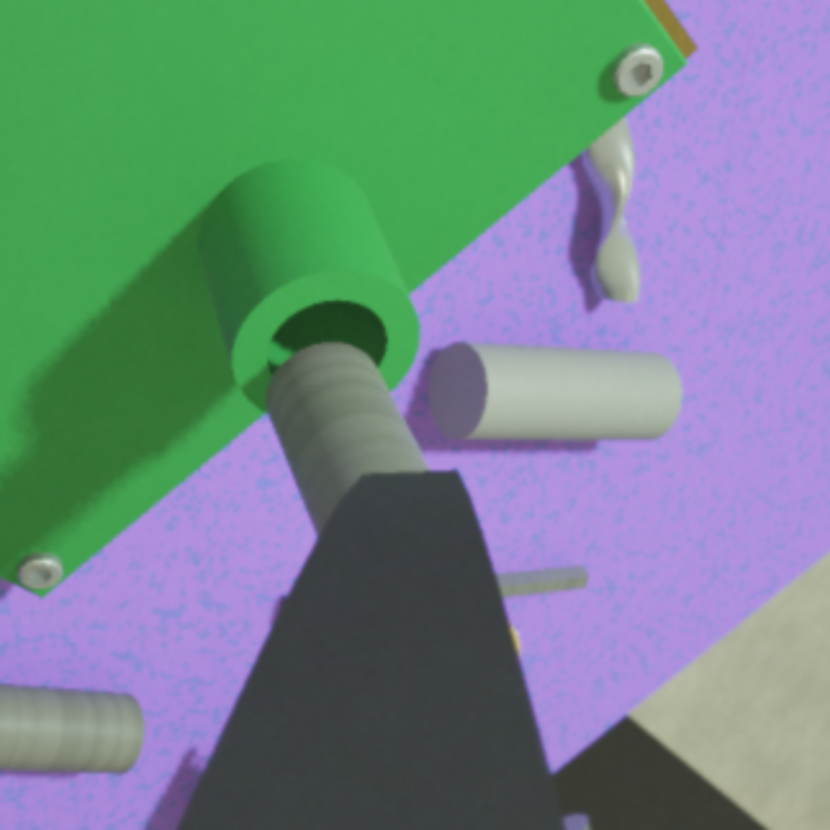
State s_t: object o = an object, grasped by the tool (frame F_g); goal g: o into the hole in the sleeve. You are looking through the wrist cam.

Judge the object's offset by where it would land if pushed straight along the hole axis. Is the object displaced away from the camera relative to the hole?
Yes

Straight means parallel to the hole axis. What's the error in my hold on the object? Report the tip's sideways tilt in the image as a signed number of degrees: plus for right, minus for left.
-3°

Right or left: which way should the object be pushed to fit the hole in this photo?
It should be pushed to the right.

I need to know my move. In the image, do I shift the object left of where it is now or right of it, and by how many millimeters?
Right of it, 2 mm

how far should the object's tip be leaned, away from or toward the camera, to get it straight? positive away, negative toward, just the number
-8°

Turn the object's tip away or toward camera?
toward

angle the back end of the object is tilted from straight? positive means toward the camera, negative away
+8°
